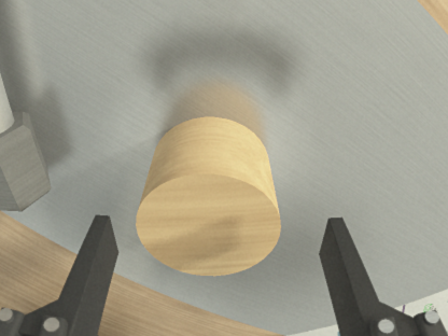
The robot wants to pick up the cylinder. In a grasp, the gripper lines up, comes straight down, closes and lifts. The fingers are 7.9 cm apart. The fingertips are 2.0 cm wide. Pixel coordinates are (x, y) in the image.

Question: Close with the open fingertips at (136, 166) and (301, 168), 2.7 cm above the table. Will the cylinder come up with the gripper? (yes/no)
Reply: yes
